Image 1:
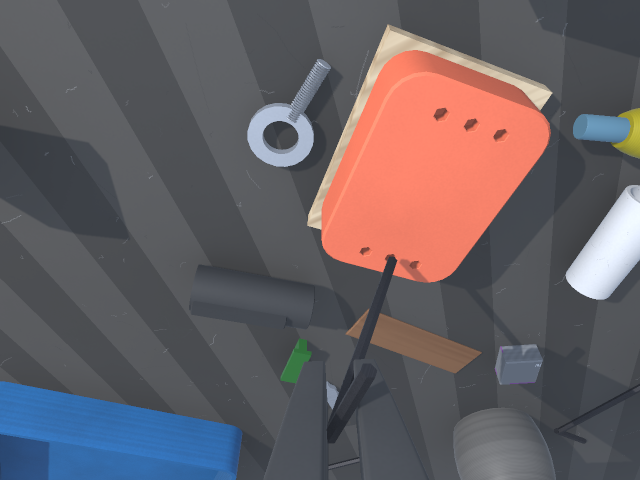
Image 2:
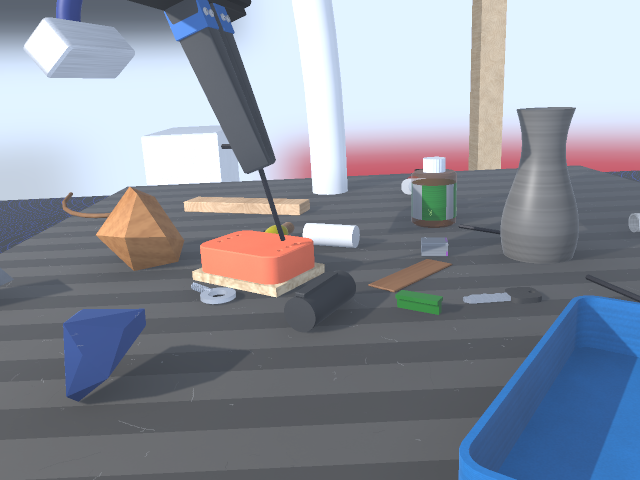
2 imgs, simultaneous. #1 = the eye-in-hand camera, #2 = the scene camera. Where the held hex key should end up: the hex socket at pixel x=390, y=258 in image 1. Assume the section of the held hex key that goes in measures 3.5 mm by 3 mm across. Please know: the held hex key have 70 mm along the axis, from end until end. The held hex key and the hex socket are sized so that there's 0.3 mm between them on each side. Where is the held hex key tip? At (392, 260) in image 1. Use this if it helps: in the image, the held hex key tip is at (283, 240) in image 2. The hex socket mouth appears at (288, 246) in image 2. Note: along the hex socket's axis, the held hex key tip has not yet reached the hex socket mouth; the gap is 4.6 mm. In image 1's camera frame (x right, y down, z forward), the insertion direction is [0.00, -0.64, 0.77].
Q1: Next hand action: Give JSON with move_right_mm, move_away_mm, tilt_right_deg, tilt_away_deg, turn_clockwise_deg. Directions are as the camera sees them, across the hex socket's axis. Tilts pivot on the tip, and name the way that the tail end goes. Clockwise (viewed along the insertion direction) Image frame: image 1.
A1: {"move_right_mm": -0.4, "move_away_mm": 3.6, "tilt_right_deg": 17, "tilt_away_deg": 11, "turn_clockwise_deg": 3}
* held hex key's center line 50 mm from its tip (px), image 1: (353, 371)
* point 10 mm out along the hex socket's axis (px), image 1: (394, 278)
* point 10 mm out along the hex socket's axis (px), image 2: (287, 232)
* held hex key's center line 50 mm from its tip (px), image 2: (261, 173)
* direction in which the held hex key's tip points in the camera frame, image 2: [0.23, 0.83, 0.51]
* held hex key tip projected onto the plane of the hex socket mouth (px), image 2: (283, 246)
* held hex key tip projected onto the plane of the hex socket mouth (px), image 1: (390, 250)
